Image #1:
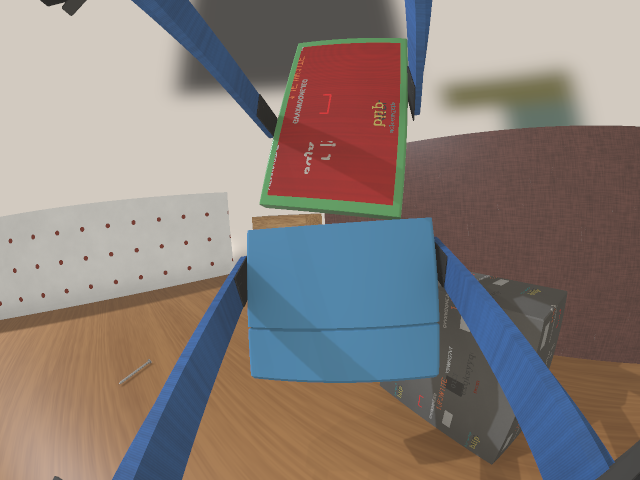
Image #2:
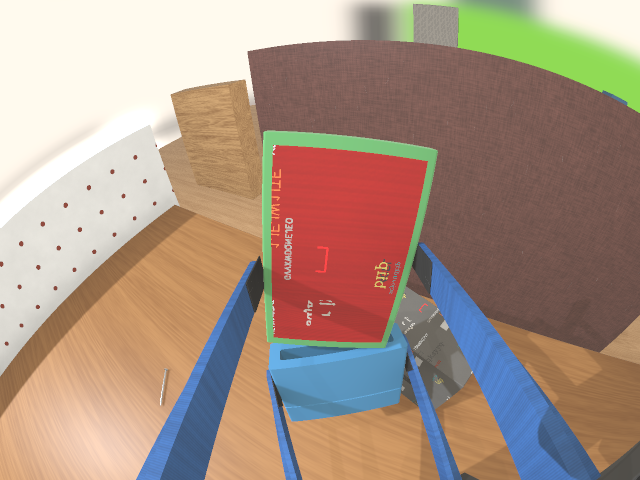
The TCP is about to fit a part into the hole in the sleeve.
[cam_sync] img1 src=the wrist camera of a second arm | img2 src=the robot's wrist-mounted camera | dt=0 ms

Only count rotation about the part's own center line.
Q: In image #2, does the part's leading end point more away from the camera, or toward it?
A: Away
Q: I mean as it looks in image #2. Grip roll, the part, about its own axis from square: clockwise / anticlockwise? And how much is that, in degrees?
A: 0 degrees
